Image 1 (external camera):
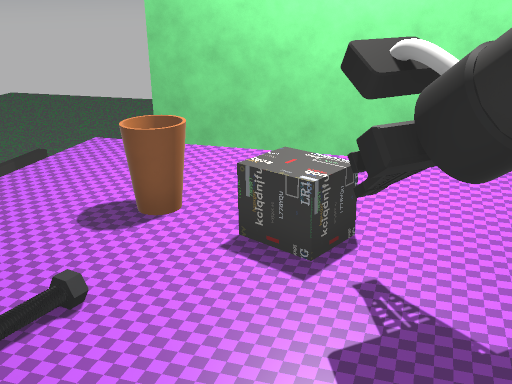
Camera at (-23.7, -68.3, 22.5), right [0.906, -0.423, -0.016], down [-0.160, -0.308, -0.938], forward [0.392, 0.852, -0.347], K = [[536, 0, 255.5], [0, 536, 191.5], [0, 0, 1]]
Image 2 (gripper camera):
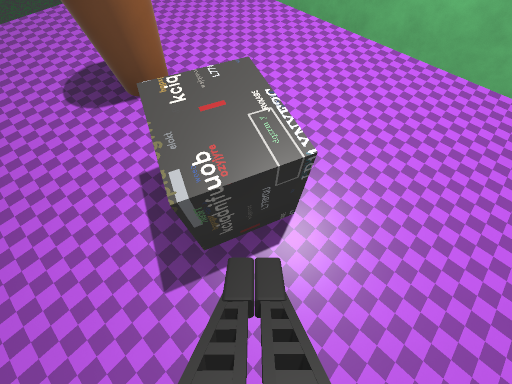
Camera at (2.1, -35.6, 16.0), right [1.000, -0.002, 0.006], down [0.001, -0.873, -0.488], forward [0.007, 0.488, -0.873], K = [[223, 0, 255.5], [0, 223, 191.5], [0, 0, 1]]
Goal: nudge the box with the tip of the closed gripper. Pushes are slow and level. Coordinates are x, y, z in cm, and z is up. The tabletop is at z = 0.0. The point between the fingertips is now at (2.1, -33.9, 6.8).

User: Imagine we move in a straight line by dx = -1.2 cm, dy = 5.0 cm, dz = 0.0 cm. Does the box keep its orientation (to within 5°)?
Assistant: Yes
